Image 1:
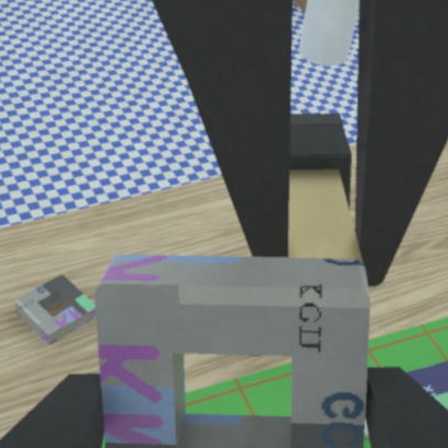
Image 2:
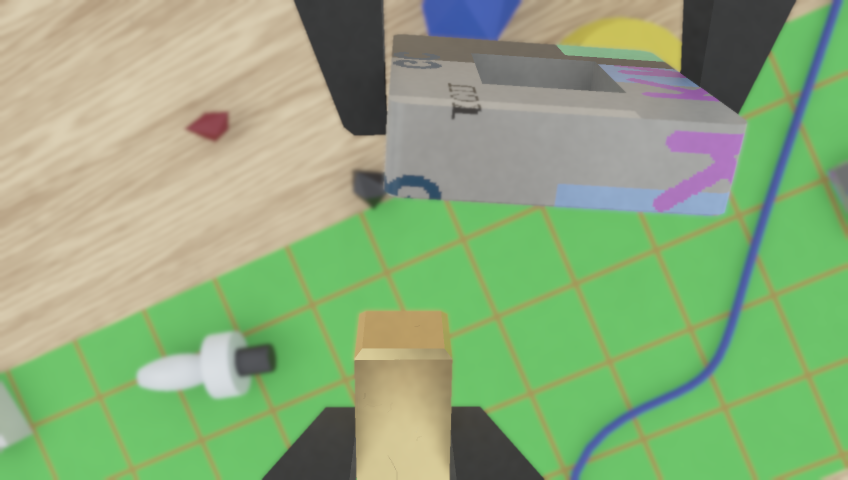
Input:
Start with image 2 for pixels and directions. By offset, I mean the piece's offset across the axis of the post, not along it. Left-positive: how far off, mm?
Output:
-14.8 mm

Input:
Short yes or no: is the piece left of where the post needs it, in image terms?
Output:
No

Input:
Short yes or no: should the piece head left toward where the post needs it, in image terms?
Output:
Yes

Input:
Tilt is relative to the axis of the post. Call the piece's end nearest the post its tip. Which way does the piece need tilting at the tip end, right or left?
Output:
Right

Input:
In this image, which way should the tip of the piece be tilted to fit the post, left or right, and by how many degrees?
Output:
Right, 4 degrees

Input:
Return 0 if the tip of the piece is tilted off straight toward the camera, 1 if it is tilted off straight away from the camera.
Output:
1

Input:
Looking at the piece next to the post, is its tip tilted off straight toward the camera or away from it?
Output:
Its tip is tilted off away from the camera.

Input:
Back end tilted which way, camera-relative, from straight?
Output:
Toward the camera.

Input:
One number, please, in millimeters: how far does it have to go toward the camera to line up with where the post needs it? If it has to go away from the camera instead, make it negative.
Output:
-6.1 mm

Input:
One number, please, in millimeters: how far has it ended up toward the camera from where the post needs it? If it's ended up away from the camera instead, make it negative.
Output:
+6.1 mm

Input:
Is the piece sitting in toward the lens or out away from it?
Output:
in
